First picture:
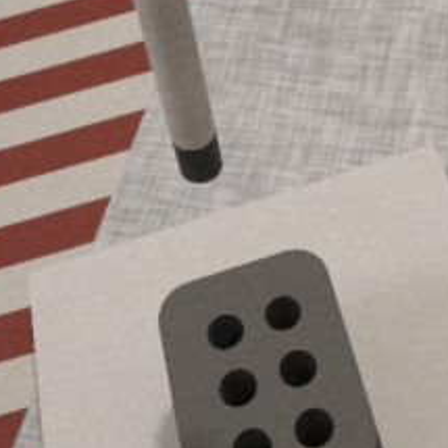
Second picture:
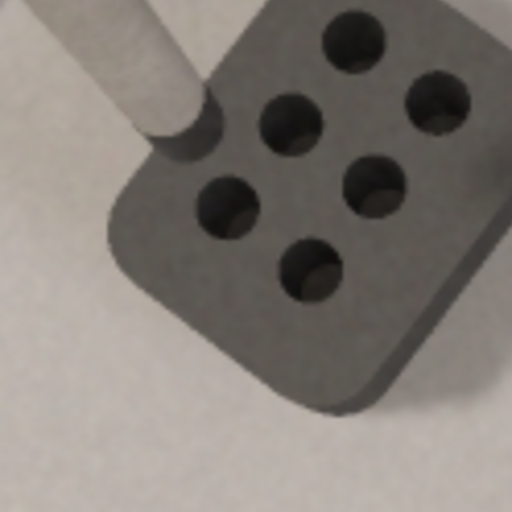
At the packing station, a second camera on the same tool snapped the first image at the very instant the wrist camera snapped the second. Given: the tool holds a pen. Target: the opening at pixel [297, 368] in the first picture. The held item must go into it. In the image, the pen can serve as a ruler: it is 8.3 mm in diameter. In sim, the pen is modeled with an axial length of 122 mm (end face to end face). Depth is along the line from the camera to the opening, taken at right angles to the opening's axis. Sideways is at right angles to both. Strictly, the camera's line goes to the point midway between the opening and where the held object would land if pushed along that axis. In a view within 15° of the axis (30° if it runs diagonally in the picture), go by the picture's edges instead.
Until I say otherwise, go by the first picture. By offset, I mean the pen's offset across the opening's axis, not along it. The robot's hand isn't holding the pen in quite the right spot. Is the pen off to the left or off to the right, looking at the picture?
It's off to the left.
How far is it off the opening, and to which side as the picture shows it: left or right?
2.8 mm to the left
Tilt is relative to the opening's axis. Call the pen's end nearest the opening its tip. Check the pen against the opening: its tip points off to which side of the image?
Left
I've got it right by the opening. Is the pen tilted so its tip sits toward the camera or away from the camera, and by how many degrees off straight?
Tip away from the camera, 3°
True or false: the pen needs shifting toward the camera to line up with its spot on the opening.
True
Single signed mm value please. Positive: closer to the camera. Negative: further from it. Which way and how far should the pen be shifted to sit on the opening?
12.4
